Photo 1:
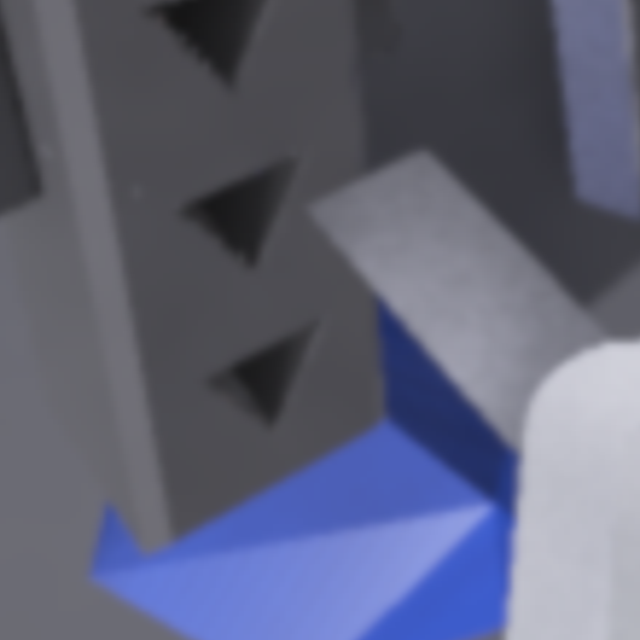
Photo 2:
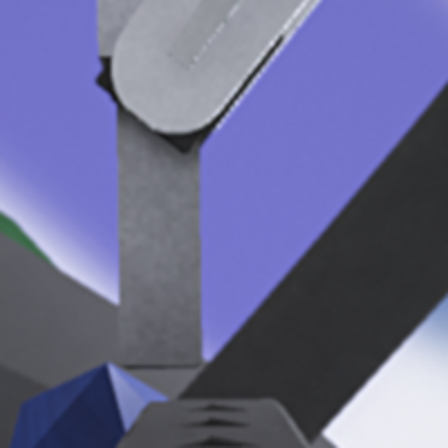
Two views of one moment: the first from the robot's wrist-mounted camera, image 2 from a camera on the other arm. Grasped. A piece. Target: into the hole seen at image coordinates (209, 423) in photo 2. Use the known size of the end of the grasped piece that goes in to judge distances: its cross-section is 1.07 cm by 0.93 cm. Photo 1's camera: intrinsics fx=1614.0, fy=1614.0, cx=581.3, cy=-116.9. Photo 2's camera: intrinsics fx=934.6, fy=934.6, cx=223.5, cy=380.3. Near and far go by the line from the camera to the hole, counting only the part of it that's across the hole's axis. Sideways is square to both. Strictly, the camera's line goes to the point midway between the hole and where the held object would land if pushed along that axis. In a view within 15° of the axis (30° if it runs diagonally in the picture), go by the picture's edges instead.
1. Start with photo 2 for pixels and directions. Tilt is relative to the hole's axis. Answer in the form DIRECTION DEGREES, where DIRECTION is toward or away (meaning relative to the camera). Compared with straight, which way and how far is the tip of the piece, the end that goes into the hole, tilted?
toward 4
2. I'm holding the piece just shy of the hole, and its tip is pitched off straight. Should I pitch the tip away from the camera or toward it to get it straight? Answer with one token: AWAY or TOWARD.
AWAY
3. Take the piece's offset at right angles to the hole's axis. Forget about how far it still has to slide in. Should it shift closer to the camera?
No
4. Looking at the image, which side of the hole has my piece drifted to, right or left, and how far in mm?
Left, 6 mm
